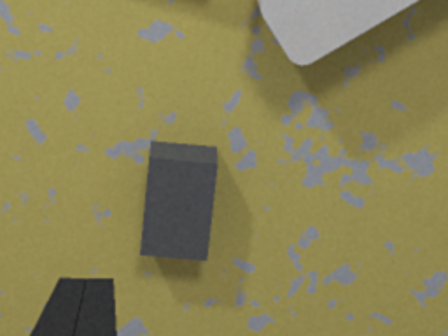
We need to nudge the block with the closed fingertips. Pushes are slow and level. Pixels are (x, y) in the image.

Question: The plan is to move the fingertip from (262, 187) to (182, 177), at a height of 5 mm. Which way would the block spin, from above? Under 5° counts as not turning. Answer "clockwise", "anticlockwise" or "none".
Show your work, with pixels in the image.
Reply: In the image, it goes mostly left.
The center of mass is at (178, 200).
The push's line passes above the center of mass.
Pushing left, above the center of mass, turns it counterclockwise.
Answer: anticlockwise
